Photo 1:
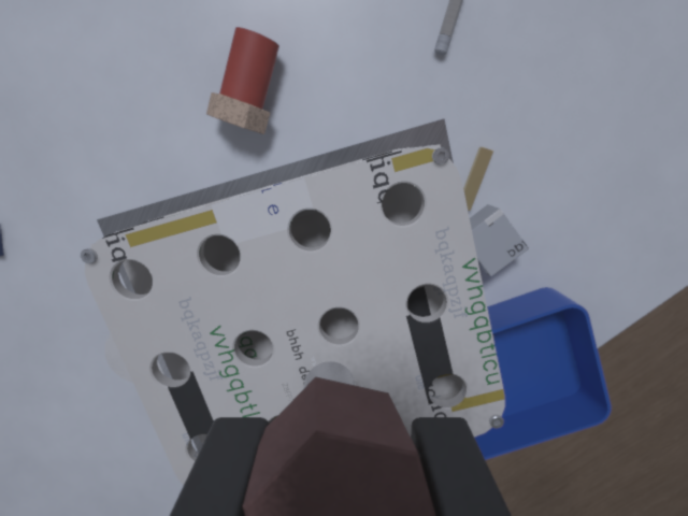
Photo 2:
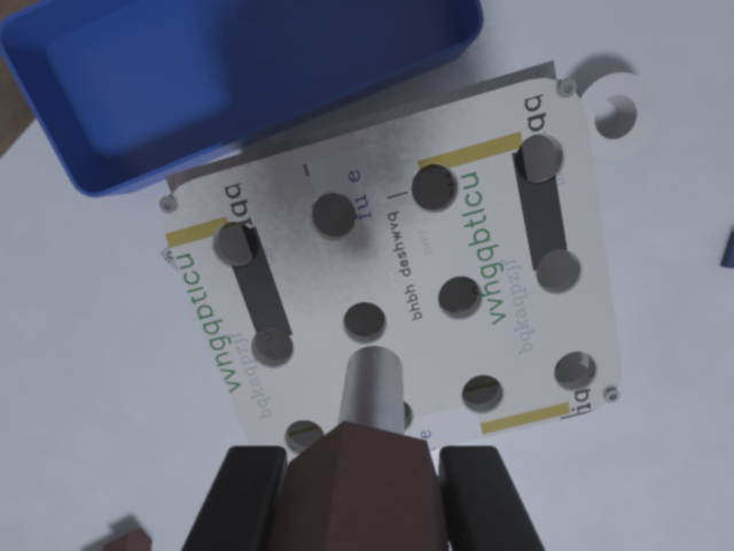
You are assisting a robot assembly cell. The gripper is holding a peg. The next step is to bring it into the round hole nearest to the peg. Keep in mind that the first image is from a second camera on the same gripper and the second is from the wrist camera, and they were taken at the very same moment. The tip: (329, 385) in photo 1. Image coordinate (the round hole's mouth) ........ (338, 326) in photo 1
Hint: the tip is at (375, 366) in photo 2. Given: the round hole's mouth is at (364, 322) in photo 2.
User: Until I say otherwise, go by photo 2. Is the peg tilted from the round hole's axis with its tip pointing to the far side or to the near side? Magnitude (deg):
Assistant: near side, 11 deg
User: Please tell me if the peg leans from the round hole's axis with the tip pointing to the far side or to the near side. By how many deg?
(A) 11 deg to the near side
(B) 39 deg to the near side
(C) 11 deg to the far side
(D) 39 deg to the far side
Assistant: A
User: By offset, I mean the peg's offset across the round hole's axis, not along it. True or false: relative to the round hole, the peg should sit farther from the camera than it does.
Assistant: True
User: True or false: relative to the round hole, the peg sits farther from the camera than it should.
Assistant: False
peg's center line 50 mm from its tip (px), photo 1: (340, 484)
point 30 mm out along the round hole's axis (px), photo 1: (338, 365)
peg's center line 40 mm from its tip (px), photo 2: (366, 494)
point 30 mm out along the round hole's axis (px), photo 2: (364, 358)
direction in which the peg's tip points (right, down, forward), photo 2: [0.07, -0.44, 0.89]
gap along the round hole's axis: 38.9 mm
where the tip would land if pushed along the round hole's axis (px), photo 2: (372, 318)
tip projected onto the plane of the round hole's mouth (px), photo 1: (332, 331)
